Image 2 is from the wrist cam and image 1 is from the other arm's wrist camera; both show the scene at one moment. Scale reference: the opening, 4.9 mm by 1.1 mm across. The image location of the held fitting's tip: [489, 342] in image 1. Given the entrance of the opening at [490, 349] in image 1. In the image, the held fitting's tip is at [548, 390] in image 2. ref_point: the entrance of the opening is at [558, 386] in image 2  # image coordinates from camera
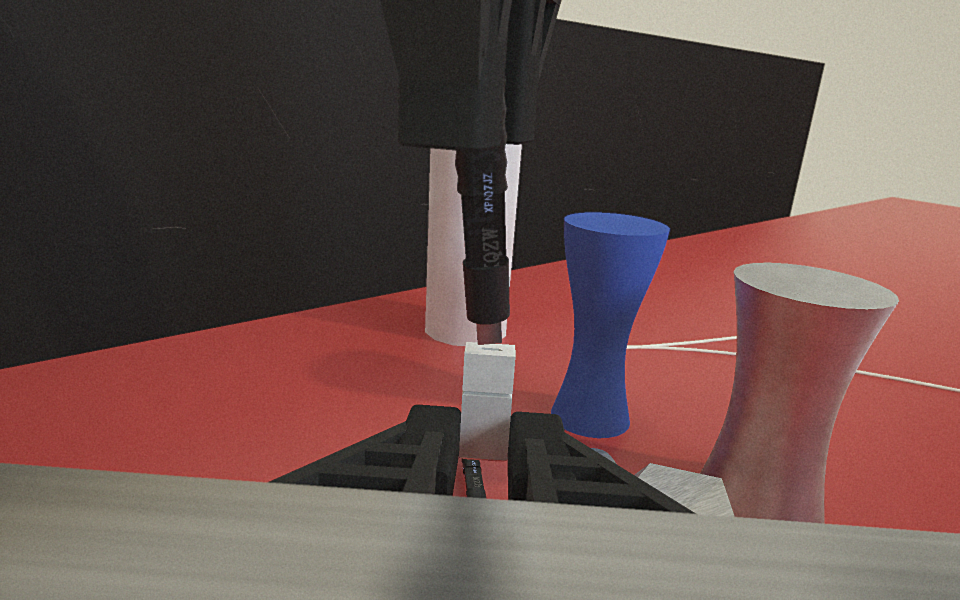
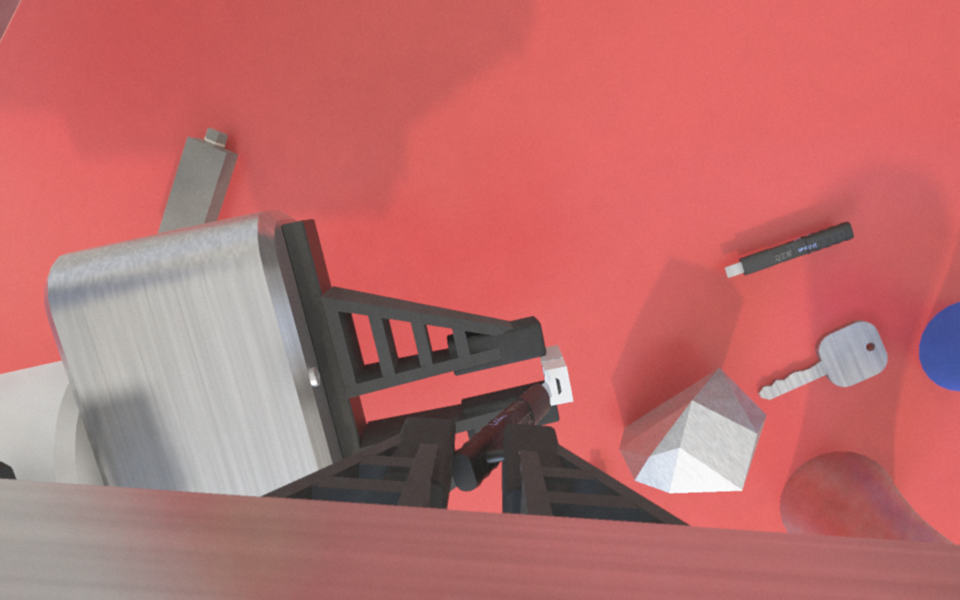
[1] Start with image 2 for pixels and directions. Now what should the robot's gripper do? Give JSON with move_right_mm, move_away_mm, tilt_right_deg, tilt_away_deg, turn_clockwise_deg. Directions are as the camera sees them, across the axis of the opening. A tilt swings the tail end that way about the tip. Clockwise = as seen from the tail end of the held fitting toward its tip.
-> {"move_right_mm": 2.8, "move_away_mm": 0.4, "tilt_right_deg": 22, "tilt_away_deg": 7, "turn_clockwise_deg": 7}
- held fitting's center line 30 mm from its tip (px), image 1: [483, 208]
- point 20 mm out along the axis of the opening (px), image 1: [496, 250]
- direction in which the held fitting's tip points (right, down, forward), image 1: [0.04, 0.77, 0.64]
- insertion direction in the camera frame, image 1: [-0.06, 0.95, 0.31]
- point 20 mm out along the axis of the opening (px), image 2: [567, 412]
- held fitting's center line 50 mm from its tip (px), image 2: [468, 466]
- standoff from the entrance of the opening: 2.5 mm
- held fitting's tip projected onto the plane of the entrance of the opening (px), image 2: [548, 387]
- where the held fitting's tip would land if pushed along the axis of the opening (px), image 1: [488, 354]
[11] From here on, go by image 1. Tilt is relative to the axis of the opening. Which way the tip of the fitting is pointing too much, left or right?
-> It points too much to the right.
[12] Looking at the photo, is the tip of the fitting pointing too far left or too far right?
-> It's pointing too far right.
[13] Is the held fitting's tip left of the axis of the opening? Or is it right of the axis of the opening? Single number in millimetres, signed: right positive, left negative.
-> -0.2
